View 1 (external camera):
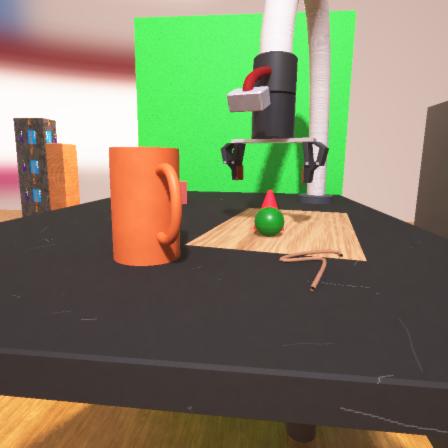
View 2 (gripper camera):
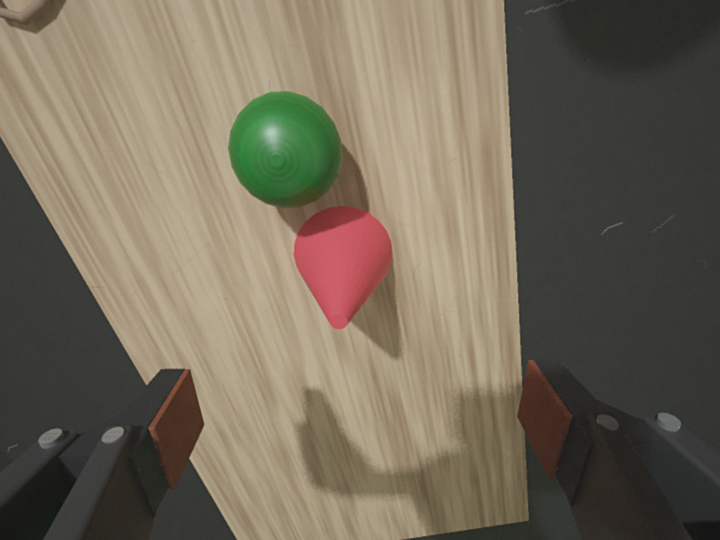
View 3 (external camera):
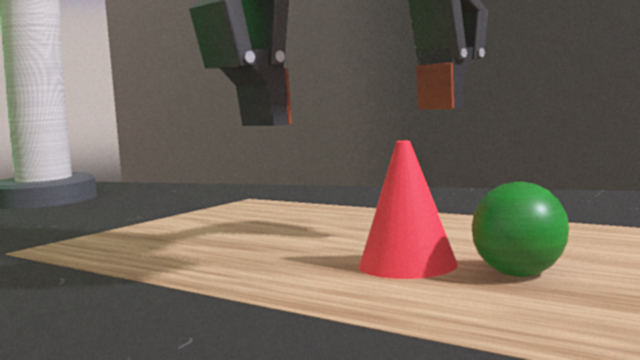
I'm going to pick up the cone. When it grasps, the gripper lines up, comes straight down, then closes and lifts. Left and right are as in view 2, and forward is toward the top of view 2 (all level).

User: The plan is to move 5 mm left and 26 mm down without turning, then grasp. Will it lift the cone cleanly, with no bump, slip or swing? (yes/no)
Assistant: no

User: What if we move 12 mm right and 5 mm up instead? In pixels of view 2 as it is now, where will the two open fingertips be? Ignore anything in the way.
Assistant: (231, 408) and (566, 399)

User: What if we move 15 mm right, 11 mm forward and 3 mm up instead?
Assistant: (235, 377) and (579, 368)

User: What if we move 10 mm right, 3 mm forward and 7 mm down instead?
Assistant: (234, 375) and (545, 367)
